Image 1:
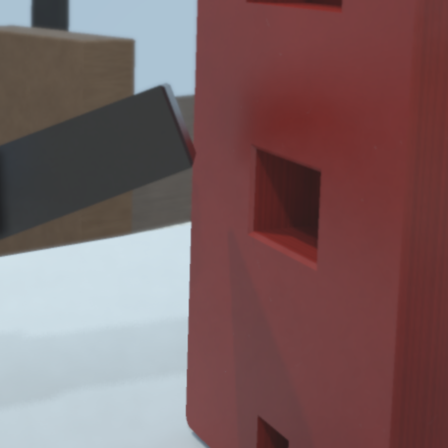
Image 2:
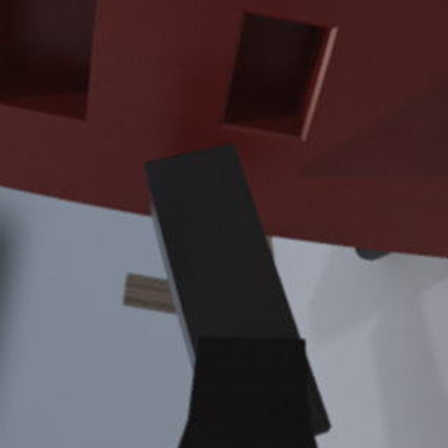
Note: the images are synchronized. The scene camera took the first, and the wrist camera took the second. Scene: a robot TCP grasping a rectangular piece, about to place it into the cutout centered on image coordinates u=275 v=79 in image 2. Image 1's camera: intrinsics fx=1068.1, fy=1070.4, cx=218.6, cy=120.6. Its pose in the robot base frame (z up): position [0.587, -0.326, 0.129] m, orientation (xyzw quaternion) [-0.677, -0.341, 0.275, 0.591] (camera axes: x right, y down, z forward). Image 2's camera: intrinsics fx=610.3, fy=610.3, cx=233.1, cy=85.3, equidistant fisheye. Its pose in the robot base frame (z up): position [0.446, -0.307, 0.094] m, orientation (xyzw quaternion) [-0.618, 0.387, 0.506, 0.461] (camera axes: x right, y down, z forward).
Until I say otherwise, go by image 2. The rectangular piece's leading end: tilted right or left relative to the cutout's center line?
left

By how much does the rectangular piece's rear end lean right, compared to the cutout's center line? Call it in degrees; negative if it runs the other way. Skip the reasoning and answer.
19

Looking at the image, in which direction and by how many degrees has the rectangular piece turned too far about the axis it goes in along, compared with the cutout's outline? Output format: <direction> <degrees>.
counterclockwise 11

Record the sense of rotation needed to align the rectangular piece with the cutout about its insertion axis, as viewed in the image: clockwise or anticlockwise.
clockwise

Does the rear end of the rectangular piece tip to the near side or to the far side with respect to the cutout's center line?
far side

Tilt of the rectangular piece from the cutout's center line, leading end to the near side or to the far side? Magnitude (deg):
near side, 27 degrees

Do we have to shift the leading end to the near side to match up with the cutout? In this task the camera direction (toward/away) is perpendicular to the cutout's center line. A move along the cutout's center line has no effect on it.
yes

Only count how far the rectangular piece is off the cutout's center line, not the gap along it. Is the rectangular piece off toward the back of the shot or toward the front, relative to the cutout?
Toward the back

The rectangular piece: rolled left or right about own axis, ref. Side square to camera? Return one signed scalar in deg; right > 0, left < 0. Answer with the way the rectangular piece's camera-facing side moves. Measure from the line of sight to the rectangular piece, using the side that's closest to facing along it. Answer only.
7

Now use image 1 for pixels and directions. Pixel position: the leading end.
(181, 121)

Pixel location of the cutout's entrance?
(282, 204)

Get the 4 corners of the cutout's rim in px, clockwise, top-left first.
(252, 148), (318, 172), (314, 265), (249, 231)

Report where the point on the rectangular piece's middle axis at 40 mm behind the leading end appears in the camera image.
(23, 181)

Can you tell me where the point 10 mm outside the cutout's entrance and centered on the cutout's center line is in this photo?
(242, 207)

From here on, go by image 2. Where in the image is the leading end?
(189, 182)

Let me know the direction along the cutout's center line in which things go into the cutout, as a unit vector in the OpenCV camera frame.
[0.03, -0.47, 0.88]

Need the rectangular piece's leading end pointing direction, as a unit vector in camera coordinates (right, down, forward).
[-0.28, -0.79, 0.55]

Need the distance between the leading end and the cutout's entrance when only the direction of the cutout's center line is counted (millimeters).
15.3 mm

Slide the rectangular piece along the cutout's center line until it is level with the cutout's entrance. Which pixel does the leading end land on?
(194, 146)

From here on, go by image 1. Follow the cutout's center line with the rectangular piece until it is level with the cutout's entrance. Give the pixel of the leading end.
(238, 119)

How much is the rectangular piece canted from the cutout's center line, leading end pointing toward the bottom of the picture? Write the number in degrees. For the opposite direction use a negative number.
-17

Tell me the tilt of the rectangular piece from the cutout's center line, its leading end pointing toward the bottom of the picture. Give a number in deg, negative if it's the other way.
-17
